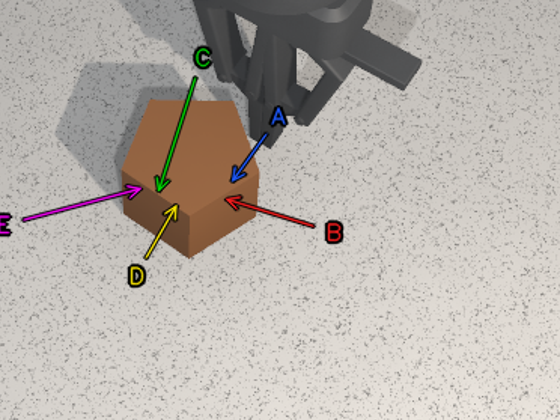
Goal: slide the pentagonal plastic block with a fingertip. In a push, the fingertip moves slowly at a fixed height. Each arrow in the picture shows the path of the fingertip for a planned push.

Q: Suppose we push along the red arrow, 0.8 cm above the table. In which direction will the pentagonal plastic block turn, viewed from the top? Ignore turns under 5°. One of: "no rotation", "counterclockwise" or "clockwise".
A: no rotation
